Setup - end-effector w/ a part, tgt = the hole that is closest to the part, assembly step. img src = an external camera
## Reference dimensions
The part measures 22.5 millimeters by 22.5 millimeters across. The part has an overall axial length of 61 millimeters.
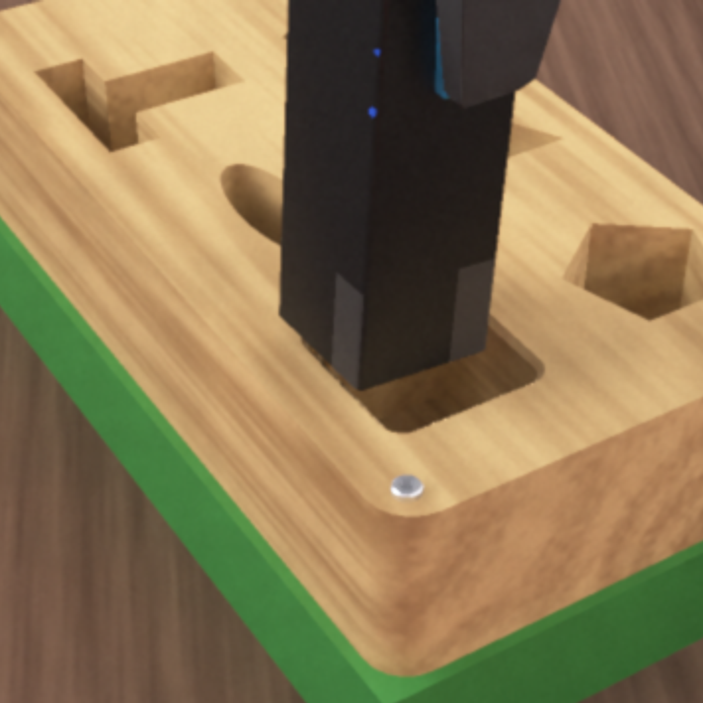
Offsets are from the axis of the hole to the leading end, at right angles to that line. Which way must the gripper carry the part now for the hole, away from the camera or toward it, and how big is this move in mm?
Toward the camera, 1.0 mm.

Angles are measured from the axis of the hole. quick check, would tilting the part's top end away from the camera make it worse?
yes

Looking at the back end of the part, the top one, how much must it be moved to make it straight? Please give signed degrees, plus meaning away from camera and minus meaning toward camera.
-4°

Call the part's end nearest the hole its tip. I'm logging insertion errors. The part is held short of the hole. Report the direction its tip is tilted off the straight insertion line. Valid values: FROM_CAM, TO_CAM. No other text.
TO_CAM

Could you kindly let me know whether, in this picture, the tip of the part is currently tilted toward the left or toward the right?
The tip is tilted toward the left.

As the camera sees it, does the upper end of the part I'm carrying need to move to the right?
No

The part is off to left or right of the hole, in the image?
Left
